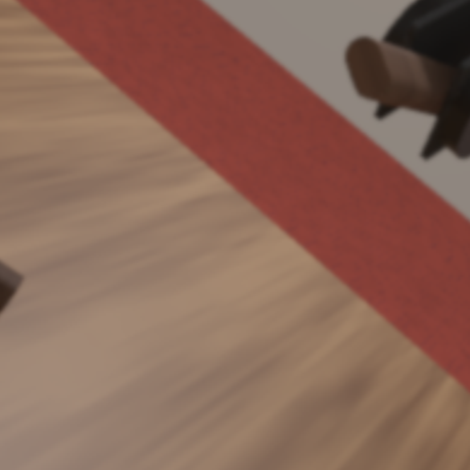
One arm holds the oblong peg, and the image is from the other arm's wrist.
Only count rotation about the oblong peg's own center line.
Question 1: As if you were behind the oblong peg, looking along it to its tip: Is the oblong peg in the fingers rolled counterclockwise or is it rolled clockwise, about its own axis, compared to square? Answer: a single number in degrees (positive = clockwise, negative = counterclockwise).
-29
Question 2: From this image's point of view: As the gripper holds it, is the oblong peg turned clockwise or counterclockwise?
clockwise
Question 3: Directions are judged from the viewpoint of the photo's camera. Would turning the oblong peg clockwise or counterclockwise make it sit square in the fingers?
counterclockwise
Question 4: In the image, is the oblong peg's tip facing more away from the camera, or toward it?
toward
